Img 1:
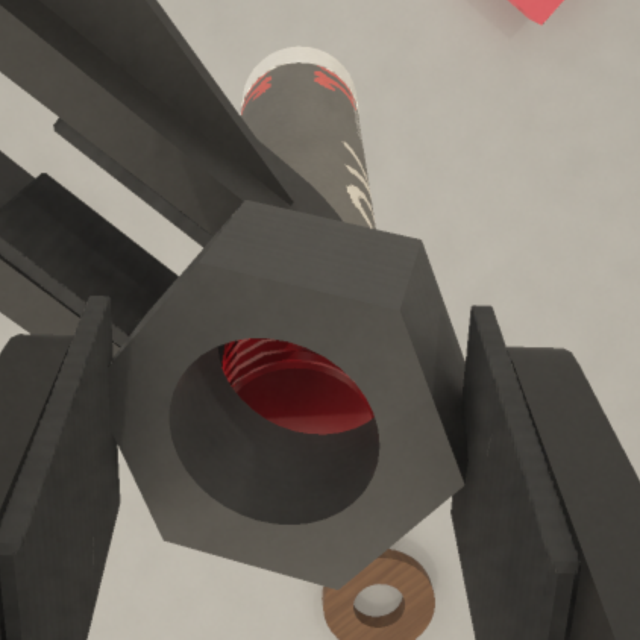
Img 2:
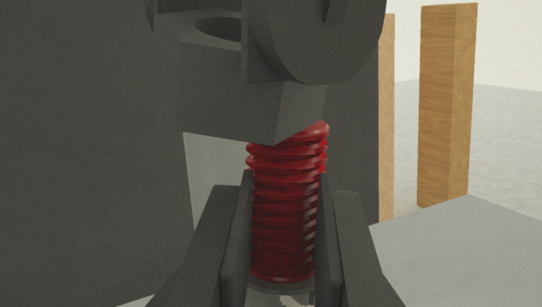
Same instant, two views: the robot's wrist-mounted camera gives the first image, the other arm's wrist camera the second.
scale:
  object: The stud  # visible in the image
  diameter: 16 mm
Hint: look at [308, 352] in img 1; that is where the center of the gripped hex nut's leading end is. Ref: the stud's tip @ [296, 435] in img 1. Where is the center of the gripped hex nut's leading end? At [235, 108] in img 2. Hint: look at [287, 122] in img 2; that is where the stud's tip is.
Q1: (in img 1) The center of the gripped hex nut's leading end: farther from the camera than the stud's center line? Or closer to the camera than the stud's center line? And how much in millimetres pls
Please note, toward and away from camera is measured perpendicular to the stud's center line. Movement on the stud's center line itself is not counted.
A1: Closer, 10.8 mm
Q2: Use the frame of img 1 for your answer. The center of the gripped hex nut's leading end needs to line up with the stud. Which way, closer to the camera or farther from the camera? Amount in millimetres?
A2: Farther, 10.8 mm
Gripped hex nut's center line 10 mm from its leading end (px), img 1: [282, 410]
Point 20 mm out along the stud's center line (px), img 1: [295, 577]
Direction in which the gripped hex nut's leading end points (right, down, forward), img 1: [0.25, -0.40, 0.88]
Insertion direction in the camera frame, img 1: [0.04, -0.42, 0.91]
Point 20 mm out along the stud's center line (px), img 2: [292, 10]
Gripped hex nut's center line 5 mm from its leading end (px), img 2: [239, 80]
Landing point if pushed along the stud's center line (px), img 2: [235, 127]
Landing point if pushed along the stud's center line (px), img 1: [308, 333]
